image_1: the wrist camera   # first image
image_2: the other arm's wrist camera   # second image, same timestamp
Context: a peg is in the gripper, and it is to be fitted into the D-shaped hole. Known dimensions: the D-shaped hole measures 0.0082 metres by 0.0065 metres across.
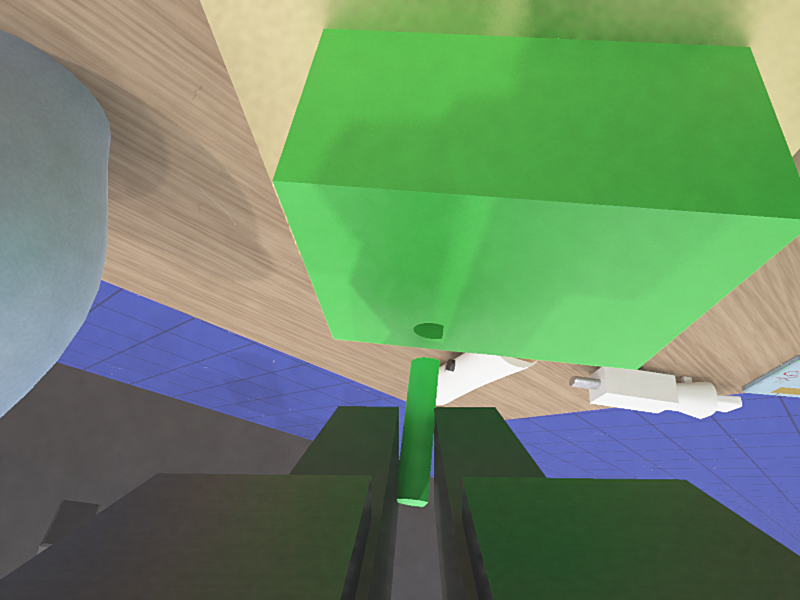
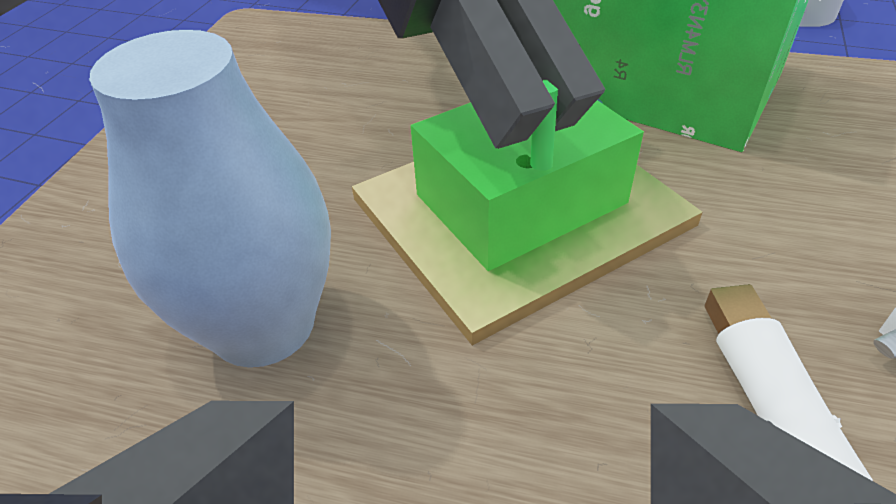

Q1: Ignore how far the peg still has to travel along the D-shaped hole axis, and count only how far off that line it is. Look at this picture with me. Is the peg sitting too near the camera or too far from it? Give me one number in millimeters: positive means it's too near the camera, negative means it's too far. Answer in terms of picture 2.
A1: +6.9 mm
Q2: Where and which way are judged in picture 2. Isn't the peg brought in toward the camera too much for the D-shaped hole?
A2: Yes
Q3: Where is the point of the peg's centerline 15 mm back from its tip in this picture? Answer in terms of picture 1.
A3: [421, 429]
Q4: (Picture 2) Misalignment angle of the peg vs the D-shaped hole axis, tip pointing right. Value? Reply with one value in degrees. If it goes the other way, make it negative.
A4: 2
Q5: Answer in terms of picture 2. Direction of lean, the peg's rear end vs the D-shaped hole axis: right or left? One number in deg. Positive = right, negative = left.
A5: -2
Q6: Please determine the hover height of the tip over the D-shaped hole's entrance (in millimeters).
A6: 4.5
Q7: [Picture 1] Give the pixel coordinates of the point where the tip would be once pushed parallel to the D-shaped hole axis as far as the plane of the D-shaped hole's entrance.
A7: [429, 346]
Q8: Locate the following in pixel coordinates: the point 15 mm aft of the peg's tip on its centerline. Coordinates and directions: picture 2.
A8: [544, 126]
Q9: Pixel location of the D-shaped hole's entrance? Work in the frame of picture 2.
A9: [527, 161]
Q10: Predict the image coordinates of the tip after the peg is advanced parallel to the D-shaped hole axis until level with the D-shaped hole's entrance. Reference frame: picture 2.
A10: [541, 174]
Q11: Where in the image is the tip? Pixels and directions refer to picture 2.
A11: [542, 163]
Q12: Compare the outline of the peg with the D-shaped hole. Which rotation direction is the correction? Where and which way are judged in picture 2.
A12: Counterclockwise
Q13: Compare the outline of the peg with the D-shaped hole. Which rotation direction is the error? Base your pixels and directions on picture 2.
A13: Clockwise
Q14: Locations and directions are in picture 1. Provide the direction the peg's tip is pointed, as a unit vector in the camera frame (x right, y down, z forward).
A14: [0.12, -0.85, 0.51]
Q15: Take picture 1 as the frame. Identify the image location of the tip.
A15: [427, 364]
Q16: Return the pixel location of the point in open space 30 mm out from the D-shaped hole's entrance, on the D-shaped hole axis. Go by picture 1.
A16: [417, 475]
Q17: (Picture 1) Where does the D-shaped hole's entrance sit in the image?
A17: [432, 331]
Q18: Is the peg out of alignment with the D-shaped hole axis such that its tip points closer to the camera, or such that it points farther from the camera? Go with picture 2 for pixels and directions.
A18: Closer
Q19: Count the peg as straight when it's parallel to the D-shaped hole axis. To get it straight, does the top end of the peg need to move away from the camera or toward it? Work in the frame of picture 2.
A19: Toward
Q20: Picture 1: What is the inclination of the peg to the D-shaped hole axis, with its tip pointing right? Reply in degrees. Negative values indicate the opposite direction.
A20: 0
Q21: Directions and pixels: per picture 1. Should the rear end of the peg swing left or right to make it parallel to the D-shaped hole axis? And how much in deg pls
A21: 0°
